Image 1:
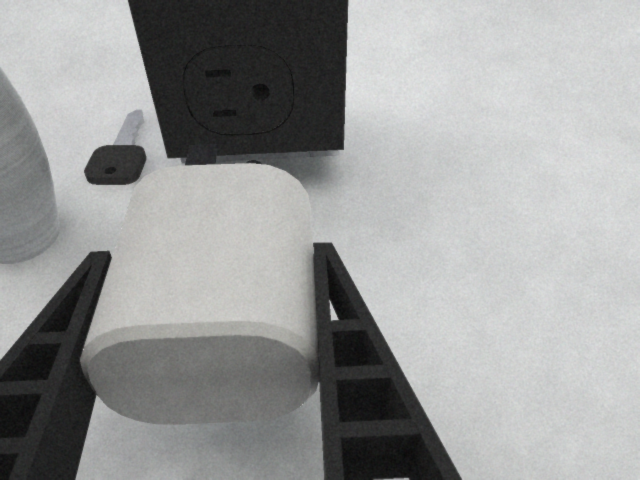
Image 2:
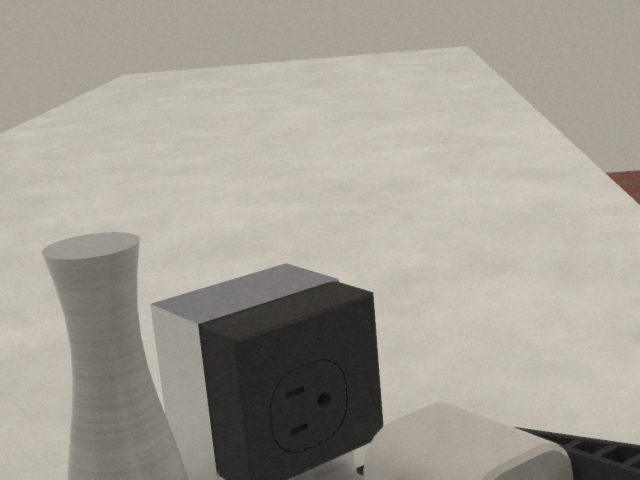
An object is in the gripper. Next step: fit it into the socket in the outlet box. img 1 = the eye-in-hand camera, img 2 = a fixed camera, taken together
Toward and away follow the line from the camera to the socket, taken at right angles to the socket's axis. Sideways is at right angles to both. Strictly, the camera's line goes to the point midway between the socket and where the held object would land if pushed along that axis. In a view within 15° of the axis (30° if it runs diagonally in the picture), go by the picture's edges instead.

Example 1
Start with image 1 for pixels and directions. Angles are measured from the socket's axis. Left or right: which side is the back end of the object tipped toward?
Left

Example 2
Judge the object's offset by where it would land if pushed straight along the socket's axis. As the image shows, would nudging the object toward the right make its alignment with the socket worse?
No
